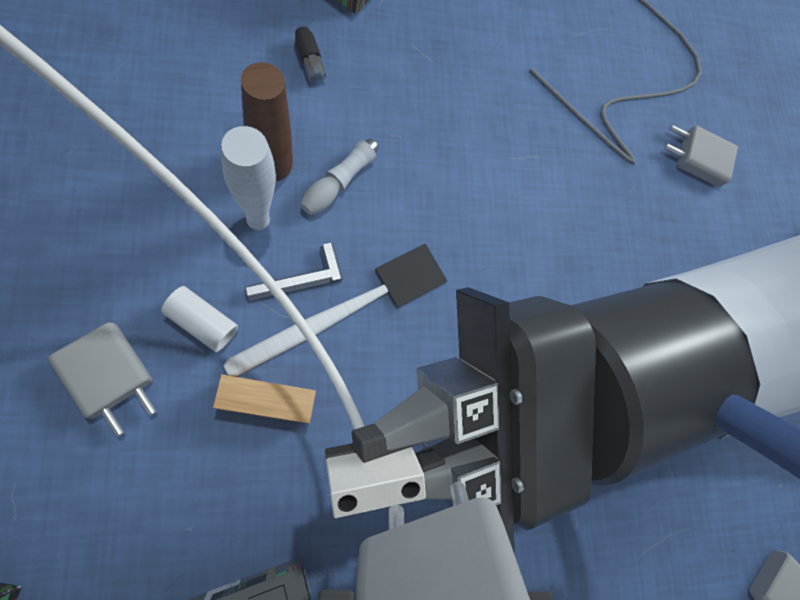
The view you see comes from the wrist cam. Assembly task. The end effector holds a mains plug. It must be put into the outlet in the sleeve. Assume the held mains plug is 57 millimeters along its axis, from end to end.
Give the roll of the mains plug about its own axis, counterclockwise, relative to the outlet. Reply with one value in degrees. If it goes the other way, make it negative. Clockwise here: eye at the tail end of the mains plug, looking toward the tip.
17

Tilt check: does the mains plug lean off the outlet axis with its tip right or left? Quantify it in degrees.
Right, 9°

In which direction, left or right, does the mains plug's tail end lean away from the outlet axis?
Left

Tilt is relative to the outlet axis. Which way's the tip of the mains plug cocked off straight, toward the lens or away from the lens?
Away
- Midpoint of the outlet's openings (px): (379, 496)
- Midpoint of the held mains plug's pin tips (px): (426, 498)
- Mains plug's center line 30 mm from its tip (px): (436, 575)
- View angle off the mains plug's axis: 34°
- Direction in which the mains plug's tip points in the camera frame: [-0.02, -0.20, 0.98]
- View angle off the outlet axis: 38°
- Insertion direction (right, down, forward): [-0.21, -0.26, 0.94]
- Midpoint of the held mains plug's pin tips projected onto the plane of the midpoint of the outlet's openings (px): (421, 487)
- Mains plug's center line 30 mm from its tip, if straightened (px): (460, 580)
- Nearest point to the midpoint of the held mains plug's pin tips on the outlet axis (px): (383, 509)
